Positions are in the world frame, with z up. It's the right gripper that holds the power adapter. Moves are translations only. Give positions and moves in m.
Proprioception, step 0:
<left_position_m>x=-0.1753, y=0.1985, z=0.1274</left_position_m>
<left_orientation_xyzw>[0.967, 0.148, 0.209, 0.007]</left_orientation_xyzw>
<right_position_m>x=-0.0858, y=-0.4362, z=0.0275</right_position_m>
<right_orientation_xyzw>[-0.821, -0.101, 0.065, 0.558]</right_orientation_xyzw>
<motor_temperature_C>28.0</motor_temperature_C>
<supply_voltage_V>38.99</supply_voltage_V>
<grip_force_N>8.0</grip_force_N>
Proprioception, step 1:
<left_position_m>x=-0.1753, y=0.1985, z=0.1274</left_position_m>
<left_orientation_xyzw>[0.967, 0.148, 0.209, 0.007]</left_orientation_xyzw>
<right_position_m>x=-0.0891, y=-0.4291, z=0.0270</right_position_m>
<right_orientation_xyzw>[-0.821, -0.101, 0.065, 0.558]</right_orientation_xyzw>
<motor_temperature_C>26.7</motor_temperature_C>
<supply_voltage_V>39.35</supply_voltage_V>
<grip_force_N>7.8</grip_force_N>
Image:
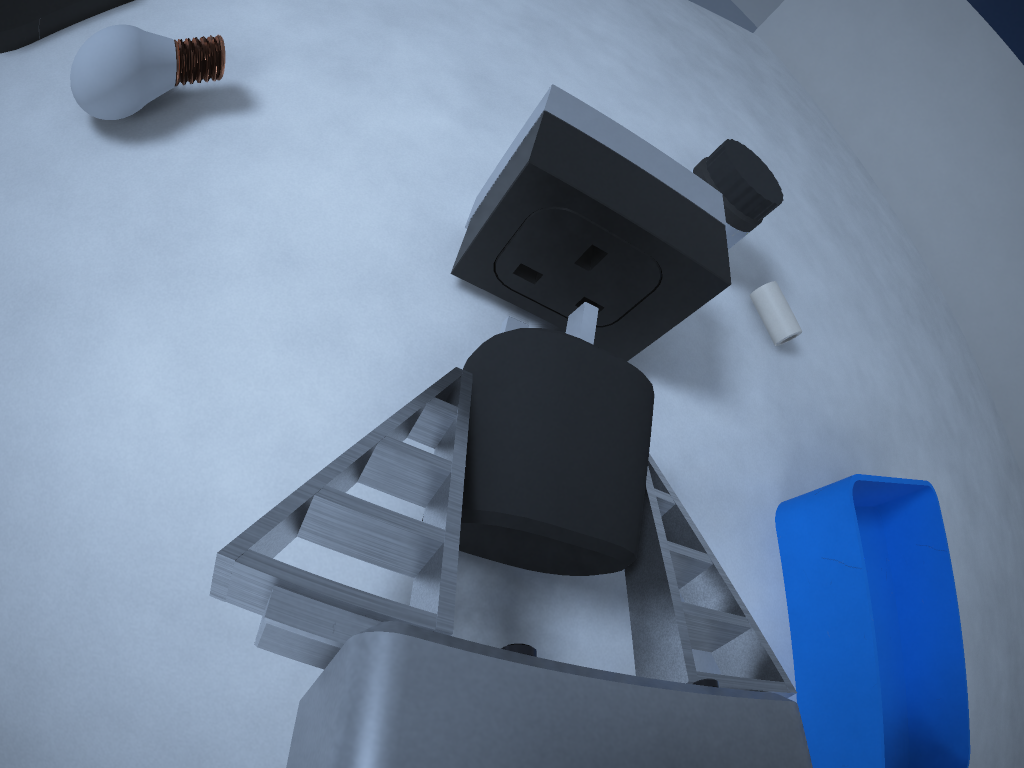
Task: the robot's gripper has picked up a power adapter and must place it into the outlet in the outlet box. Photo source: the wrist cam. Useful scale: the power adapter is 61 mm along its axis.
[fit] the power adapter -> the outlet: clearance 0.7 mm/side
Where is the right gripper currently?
x=-0.0891, y=-0.4291, z=0.0270

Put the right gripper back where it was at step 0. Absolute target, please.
x=-0.0858, y=-0.4362, z=0.0275
